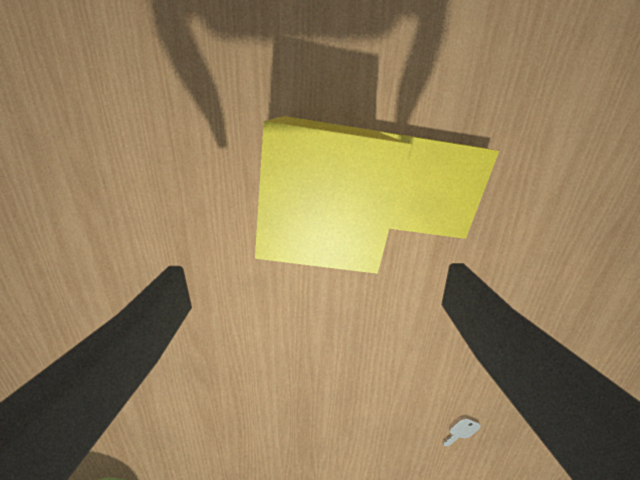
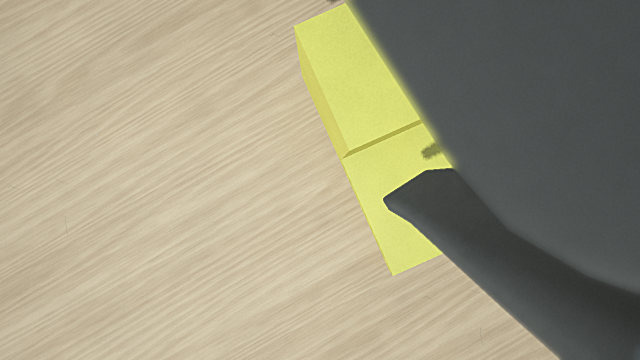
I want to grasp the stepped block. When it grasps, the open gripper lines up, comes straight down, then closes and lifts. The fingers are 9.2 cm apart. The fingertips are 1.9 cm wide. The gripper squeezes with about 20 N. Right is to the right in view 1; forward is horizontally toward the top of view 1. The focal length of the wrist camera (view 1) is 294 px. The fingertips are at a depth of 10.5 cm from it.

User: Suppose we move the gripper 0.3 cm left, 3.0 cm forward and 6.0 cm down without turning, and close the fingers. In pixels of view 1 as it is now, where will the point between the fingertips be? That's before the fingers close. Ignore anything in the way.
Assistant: (311, 170)

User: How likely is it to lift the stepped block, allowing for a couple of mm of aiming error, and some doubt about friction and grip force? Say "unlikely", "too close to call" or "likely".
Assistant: likely
